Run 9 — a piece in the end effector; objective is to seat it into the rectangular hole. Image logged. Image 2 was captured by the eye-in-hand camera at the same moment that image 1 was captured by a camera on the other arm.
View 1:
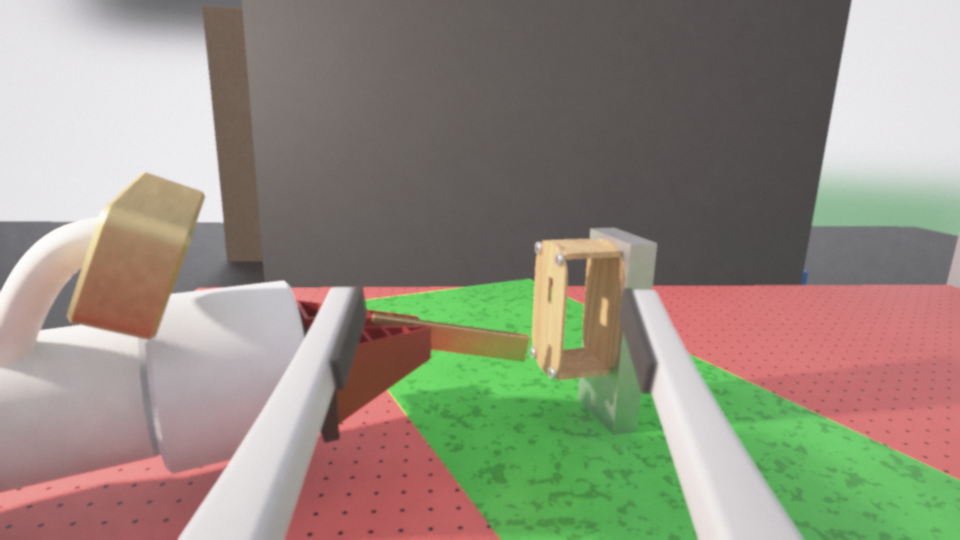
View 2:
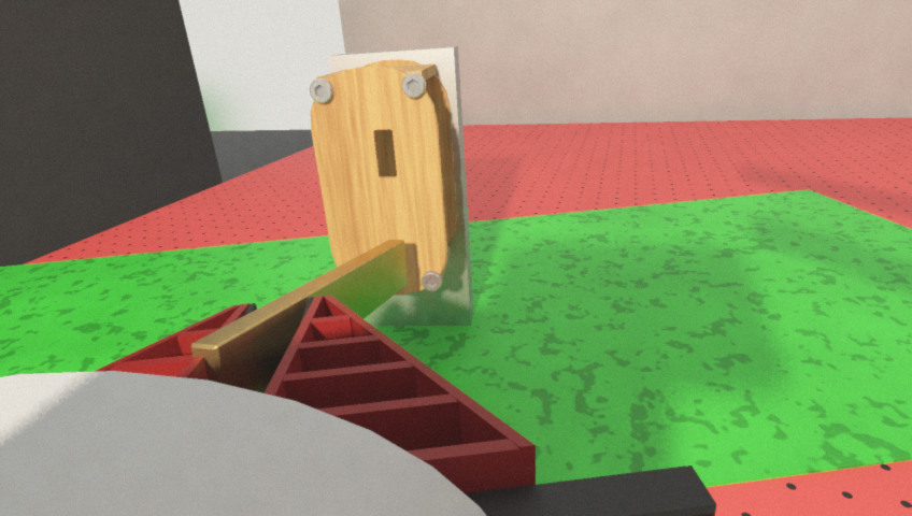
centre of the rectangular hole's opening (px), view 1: (550, 290)
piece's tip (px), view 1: (526, 348)
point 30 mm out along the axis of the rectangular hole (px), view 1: (493, 294)
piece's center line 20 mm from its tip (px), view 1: (488, 343)
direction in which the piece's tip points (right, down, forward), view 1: [0.98, 0.15, 0.15]
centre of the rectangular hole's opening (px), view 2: (385, 154)
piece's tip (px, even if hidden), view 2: (398, 262)
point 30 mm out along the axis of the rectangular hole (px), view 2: (357, 181)
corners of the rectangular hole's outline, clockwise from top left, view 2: (373, 130), (392, 129), (397, 177), (379, 178)
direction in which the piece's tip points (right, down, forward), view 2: [0.28, -0.24, 0.93]
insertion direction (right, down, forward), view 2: [0.10, -0.39, 0.91]
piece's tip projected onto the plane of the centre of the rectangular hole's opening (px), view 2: (406, 245)
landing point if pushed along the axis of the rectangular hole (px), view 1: (549, 346)
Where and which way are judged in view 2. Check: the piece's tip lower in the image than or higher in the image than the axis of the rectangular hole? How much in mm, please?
lower, 28.6 mm
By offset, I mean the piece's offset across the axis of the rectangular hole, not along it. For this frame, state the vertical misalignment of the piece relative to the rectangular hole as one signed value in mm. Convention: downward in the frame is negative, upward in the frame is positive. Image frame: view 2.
-28.6 mm
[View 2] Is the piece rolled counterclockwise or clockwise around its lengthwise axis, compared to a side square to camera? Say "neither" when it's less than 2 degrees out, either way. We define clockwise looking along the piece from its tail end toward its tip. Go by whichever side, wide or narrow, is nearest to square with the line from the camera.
clockwise
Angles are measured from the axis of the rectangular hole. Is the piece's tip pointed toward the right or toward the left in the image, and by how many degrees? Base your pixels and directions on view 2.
Toward the right, 10.2°
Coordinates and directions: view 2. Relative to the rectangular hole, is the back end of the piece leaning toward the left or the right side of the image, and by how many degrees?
Toward the left side, 10.2 degrees
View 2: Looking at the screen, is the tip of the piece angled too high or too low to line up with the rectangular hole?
Too low
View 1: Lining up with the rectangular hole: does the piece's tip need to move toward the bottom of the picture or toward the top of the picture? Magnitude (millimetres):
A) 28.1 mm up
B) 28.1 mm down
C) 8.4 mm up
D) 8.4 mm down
A
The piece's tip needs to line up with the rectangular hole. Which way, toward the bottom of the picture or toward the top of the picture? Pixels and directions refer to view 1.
up
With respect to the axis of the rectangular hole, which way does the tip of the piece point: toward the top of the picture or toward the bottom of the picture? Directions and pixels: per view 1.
down
